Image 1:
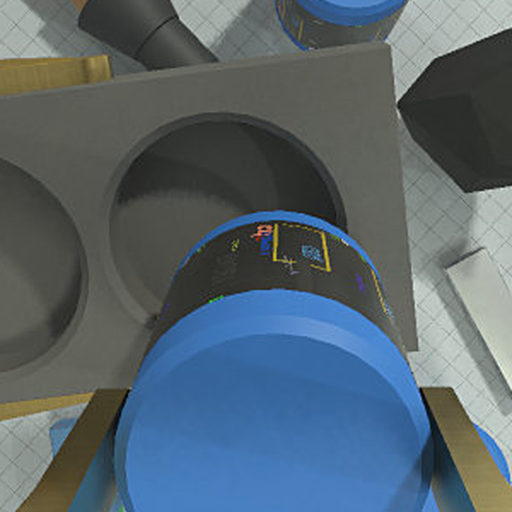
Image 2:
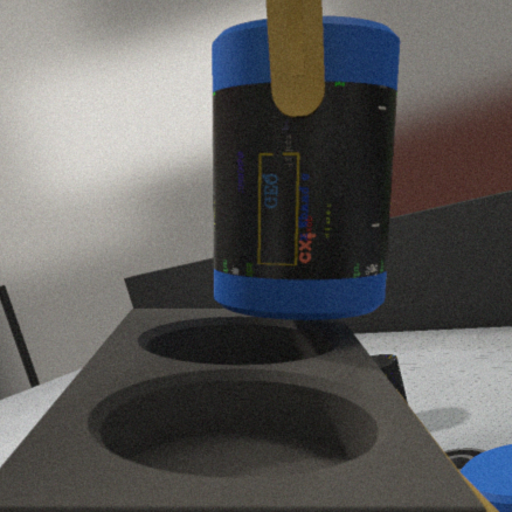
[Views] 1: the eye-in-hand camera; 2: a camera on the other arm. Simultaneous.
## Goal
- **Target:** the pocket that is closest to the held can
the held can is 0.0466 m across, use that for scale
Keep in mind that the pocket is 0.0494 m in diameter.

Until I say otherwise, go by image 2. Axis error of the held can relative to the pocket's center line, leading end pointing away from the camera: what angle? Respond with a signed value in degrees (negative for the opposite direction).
0
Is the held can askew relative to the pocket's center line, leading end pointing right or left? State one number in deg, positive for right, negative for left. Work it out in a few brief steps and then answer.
Leading end at (298, 303)
30 mm back along its center line: (301, 192)
If it were straight, that would be at (301, 192)
The difference has a component of 0.0 px left
At about 3.79 px/mm, that's 0.0 / 3.79 = 0.0 mm
Its rear end leans asin(0.0 / 30) = 0° that way
Final answer: 0
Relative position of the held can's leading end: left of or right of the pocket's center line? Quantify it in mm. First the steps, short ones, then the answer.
Leading end at (298, 303), pocket at (239, 337)
Gap along the axis ≈ 7.2 mm
Pushed straight in, it lands at (297, 329)
Its miss has a component of 58.5 px right
Scale that way ≈ 3.67 px/mm
Offset = 58.5 / 3.67 = 15.9 mm
Final answer: Right, 15.9 mm
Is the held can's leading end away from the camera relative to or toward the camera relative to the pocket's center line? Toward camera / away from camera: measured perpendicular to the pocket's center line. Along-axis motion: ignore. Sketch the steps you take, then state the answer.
Image 2: leading end at (298, 303), pocket at (239, 337)
Image 1: leading end at (277, 316), pocket at (223, 239)
Let g be the gap along the axis, d the offset away from image 2's camera, and s the offset to the right in image 2
s ≈ 15.9 mm
In image 2 it looks 9.2 mm out along the axis: 0.97 g + 0.24 d - 0.01 s = 9.2
In image 1 it looks 14.9 mm across the axis (right is positive): 0.94 d + 0.33 s = 14.9
Solving: g = 7.1 mm, d = 10.3 mm
Final answer: Away
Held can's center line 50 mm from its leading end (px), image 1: (275, 418)
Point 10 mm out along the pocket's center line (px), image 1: (220, 251)
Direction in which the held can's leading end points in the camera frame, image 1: [-0.02, -0.34, 0.94]
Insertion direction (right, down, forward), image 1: [-0.02, -0.34, 0.94]
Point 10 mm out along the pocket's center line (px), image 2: (239, 299)
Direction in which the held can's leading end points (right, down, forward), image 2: [0.00, 0.97, 0.26]
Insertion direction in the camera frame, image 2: [0.00, 0.97, 0.26]
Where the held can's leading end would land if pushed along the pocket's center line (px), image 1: (277, 305)
